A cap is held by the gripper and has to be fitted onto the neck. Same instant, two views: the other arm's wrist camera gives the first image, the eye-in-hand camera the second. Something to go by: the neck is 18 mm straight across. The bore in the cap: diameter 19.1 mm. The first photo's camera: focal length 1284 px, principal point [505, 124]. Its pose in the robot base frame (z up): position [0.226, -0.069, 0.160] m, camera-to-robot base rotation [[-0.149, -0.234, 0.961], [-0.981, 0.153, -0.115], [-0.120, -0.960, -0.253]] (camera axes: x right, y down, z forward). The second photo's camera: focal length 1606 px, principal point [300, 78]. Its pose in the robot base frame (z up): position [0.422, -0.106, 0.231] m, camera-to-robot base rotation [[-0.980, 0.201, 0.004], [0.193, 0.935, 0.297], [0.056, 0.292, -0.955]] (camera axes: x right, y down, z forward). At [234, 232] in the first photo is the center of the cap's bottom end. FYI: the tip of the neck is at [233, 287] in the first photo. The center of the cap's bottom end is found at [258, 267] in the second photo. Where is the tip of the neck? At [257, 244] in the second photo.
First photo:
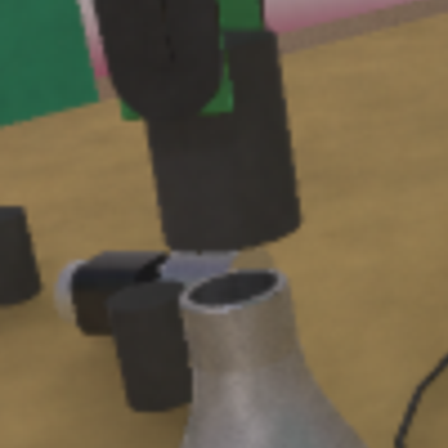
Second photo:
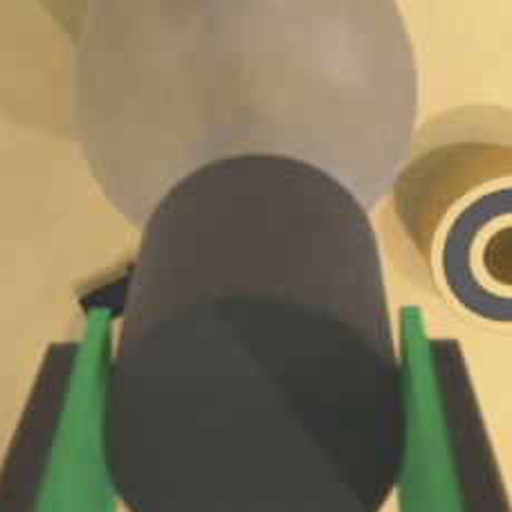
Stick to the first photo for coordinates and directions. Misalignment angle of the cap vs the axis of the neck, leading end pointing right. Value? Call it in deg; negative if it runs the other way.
-2

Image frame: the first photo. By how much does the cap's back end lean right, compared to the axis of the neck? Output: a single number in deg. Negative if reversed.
+2
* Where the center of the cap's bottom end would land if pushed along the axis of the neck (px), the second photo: [255, 228]
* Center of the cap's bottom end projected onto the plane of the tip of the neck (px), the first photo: [244, 286]
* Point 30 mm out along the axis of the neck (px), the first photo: [201, 113]
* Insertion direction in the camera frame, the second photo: [-0.06, -0.29, 0.95]
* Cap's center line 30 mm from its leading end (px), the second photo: [254, 424]
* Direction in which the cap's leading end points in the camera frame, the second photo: [-0.01, -0.27, 0.96]

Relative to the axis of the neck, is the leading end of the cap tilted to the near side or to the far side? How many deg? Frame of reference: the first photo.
Near side, 2 deg
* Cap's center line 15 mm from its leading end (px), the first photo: [220, 143]

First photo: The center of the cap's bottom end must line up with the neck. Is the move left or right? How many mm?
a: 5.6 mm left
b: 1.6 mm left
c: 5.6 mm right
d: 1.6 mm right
b

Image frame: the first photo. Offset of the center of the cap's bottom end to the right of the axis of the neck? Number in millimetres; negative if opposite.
+1.6
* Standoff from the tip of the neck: 9.5 mm
